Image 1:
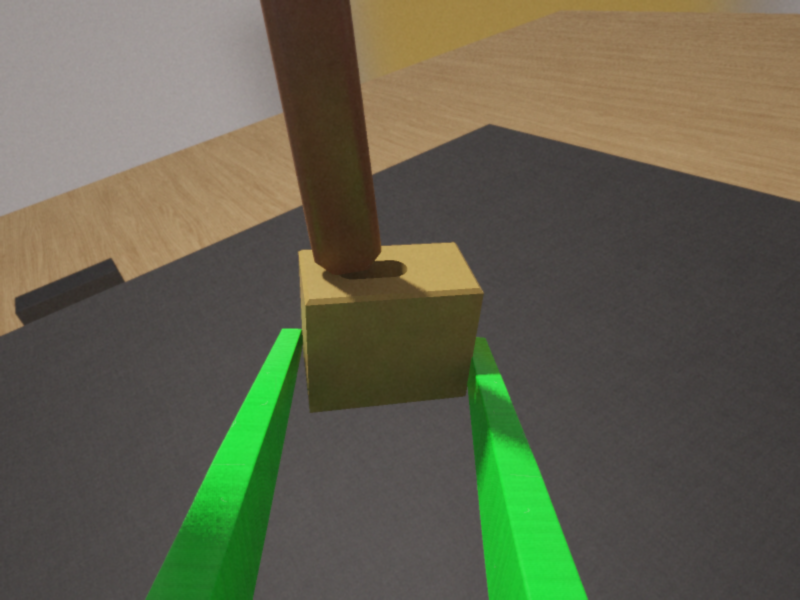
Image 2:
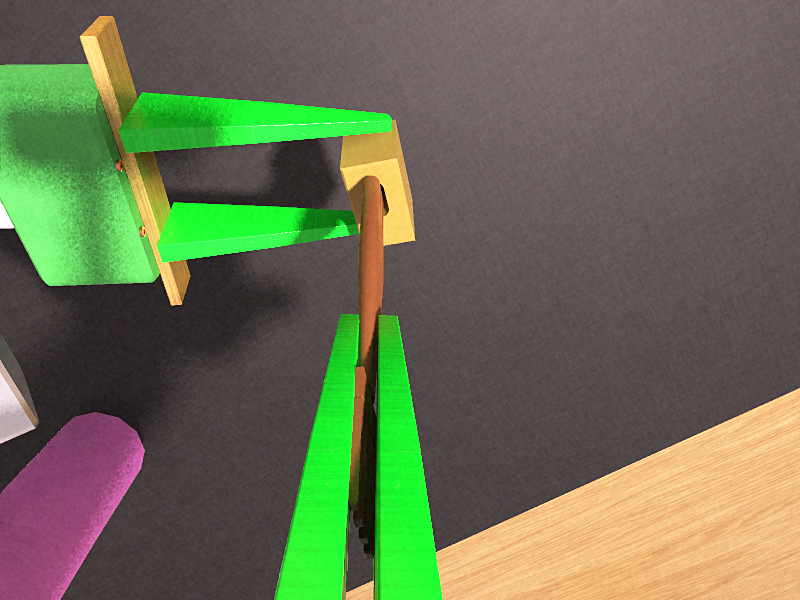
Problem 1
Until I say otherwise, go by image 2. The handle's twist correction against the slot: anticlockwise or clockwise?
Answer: The twist correction is anticlockwise.
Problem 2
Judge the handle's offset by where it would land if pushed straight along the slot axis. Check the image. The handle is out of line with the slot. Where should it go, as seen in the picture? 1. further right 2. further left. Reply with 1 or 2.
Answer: 1
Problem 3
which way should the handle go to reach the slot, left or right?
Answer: right
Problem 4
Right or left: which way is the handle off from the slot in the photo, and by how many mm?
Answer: Left, 1.6 mm
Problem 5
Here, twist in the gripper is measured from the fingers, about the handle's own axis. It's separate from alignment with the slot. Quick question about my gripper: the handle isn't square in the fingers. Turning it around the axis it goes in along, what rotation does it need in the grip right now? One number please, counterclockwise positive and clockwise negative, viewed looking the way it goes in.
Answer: -12°
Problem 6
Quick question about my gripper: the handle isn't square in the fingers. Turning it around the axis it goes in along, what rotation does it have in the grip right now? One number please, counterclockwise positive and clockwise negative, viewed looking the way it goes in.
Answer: 12°
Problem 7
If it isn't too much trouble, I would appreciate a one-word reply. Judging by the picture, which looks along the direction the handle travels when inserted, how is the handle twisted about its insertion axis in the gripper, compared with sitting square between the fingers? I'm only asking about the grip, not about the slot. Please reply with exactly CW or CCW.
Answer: CCW
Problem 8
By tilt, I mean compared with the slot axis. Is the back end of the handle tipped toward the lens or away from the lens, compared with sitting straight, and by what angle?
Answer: Toward the lens, 9°
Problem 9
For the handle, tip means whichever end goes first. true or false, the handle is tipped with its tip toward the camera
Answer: false
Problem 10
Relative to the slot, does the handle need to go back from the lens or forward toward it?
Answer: Back from the lens, 5.4 mm.
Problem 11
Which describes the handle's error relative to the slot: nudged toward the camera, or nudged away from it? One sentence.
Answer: It's nudged toward the camera.
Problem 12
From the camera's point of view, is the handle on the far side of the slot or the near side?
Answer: The near side
